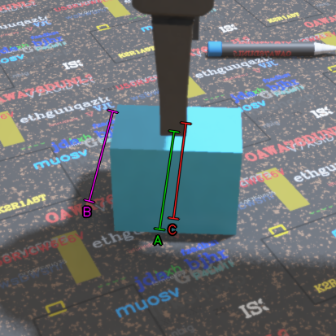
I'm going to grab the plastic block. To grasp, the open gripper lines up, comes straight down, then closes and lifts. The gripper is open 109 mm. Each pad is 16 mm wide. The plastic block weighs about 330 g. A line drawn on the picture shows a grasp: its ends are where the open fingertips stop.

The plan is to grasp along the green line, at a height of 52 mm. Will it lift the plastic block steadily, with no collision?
Yes.
